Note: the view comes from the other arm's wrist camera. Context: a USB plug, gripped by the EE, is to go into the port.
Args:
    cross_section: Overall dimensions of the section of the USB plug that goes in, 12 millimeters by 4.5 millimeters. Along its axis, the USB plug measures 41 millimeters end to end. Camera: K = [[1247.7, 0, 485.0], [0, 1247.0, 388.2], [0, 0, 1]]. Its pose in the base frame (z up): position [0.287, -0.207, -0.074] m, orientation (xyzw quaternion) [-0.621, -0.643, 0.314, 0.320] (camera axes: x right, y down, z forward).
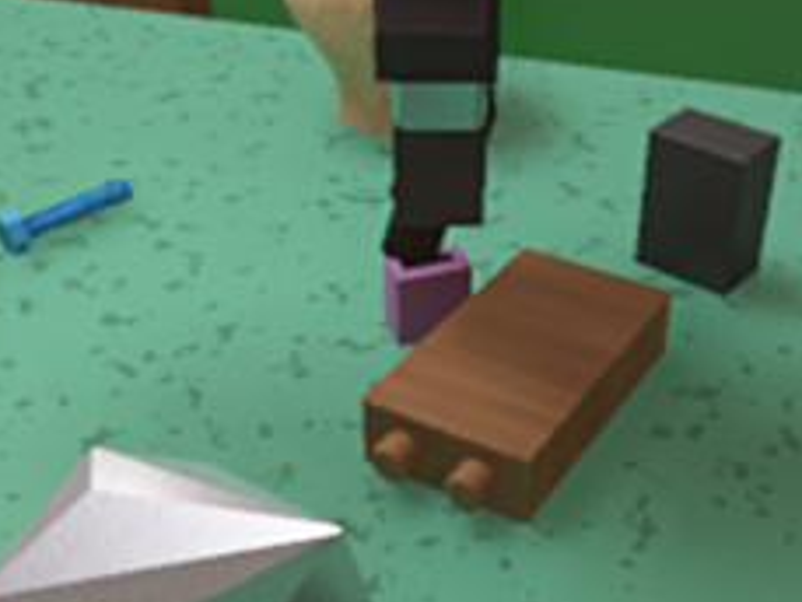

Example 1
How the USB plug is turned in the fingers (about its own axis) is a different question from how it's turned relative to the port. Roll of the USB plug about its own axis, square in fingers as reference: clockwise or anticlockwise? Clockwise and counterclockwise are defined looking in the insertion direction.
Anticlockwise

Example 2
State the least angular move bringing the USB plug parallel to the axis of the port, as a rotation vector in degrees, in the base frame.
[17, 6, 0]

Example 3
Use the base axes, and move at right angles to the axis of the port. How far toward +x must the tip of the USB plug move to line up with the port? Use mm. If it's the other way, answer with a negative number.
-9.2

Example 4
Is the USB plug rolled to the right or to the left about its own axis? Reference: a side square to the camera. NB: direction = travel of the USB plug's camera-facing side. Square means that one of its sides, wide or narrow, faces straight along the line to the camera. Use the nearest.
Right

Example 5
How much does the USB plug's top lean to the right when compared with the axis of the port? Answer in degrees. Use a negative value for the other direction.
18

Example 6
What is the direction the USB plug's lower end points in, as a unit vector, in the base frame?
[0.11, -0.30, -0.95]

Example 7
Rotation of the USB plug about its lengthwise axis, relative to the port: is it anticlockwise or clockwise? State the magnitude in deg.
Hard to tell from this view: somewhere between 6° clockwise and 23° anticlockwise. A closer look or another angle would help.

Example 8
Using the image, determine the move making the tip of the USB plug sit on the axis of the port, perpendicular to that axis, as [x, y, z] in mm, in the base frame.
[-9.2, 3.6, 0.0]

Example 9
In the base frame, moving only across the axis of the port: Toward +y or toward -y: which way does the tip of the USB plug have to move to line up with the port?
+y

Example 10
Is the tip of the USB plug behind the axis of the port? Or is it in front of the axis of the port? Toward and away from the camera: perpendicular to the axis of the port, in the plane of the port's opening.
In front
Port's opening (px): (427, 261)
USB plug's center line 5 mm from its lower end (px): (414, 236)
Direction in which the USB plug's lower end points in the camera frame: [-0.32, 0.82, 0.48]
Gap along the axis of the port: 6.5 mm
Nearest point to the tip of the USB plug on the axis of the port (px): (427, 235)
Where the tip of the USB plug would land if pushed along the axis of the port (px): (407, 282)
